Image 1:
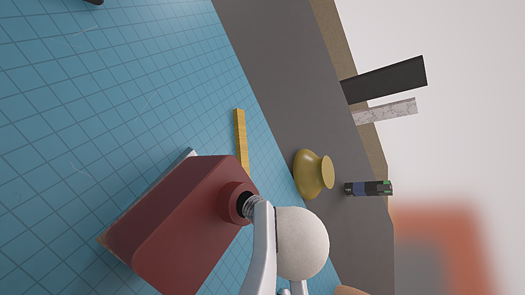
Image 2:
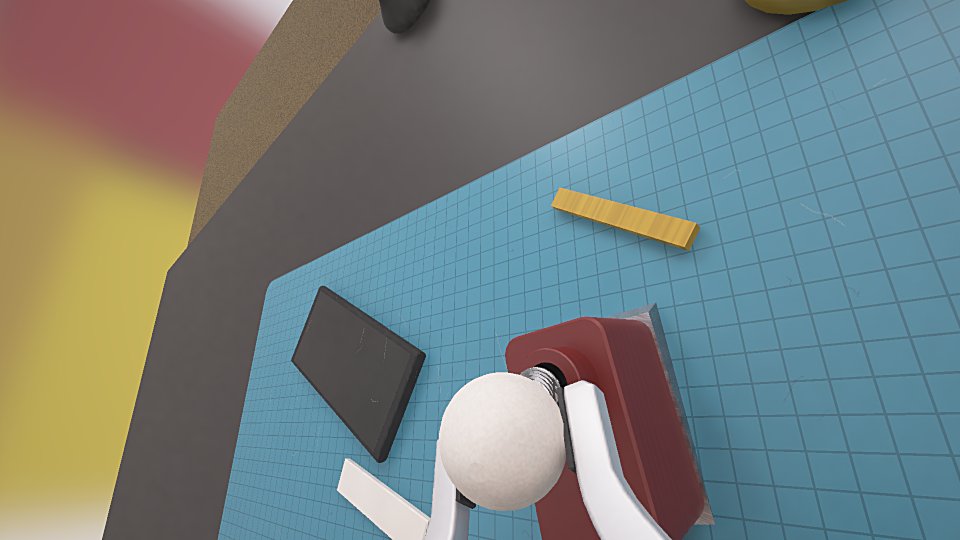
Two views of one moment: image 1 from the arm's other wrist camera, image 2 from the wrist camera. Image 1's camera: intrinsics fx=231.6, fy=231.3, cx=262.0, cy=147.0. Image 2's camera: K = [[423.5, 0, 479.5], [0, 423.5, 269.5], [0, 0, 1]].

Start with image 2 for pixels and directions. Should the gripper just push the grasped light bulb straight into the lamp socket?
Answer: No. Tilt the grasped light bulb's rear end 18° toward the top of the picture and 13° further from the camera, pivoting on its leading end. Then push it straight in.
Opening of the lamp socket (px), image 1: (246, 204)
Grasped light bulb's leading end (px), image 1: (252, 205)
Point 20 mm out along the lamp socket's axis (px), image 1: (279, 210)
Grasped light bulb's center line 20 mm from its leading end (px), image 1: (281, 230)
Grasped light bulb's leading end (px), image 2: (538, 388)
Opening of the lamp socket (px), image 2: (546, 386)
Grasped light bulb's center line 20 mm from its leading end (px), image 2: (514, 422)
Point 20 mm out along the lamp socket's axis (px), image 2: (501, 394)
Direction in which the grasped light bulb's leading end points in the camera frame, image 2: [0.39, -0.11, 0.91]
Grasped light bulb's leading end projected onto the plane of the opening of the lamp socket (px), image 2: (547, 386)
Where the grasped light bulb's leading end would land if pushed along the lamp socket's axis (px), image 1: (246, 204)
